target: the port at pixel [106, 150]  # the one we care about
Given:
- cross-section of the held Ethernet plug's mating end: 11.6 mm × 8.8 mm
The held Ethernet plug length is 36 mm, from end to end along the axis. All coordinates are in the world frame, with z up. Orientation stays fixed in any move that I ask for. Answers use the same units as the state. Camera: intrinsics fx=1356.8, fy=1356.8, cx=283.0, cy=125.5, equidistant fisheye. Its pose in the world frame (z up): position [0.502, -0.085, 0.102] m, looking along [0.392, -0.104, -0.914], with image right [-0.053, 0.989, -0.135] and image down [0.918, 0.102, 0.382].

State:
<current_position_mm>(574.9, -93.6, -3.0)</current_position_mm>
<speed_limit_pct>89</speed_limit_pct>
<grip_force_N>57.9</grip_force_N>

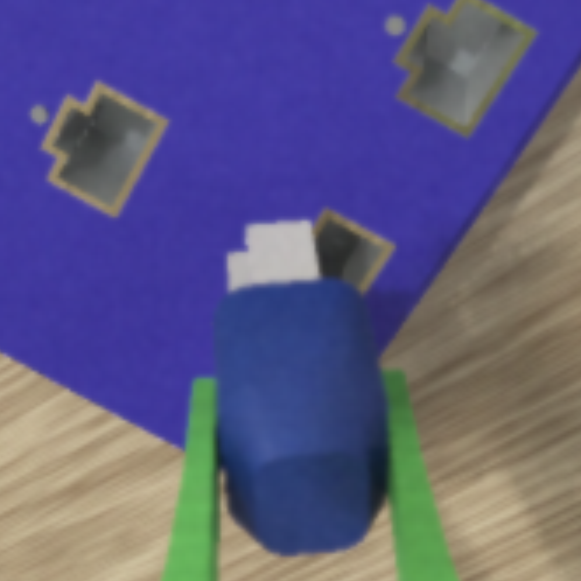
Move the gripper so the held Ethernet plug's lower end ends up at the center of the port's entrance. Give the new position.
(568.1, -115.0, -12.8)
